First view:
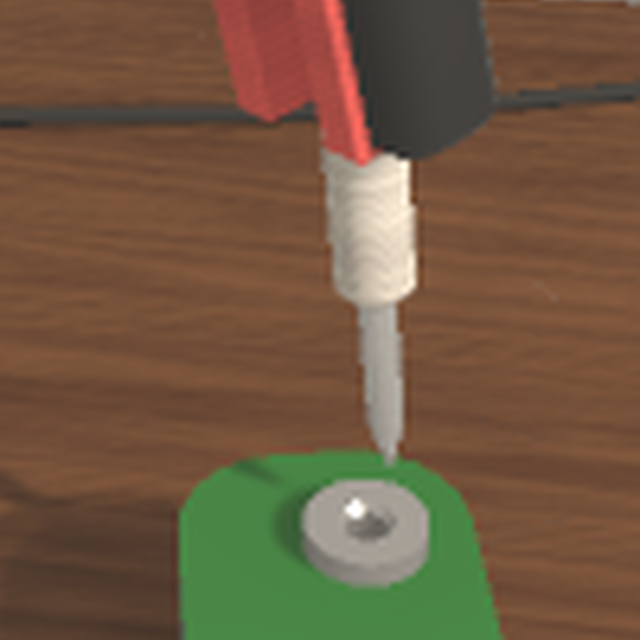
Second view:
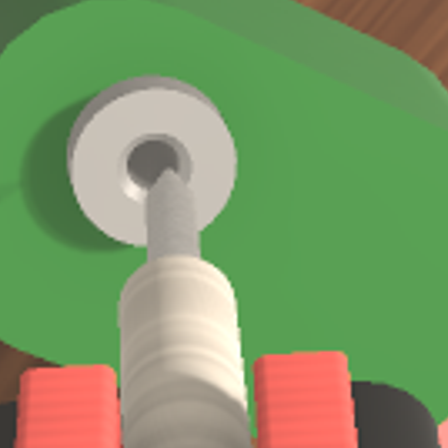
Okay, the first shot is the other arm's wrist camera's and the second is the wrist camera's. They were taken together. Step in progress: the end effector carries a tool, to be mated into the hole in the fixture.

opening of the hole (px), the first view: (366, 520)
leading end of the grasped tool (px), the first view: (389, 464)
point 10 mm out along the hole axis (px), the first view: (371, 451)
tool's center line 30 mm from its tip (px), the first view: (370, 221)
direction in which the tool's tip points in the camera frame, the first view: [0.11, 0.85, 0.52]
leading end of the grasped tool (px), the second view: (168, 171)
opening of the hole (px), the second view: (154, 169)
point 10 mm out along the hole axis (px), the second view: (173, 215)
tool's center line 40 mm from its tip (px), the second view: (185, 433)
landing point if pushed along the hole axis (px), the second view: (154, 139)
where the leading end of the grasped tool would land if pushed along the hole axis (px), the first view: (386, 512)

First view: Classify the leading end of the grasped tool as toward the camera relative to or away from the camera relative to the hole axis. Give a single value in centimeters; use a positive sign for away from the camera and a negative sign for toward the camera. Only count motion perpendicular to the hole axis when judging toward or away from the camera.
+0.15

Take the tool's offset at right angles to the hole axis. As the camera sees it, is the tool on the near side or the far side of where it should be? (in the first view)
the far side

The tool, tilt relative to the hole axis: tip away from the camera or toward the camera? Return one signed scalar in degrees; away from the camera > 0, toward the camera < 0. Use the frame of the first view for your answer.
-4

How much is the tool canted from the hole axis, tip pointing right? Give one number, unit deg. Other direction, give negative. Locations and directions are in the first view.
+7

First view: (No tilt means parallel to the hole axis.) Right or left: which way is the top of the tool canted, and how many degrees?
Left, 7 degrees
